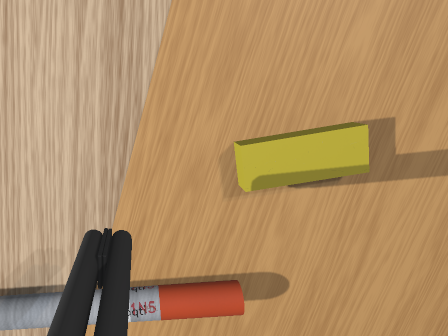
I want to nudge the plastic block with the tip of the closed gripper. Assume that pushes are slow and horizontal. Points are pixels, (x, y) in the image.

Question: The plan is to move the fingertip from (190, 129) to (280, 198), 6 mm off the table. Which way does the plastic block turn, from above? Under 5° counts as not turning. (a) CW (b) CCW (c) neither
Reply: b
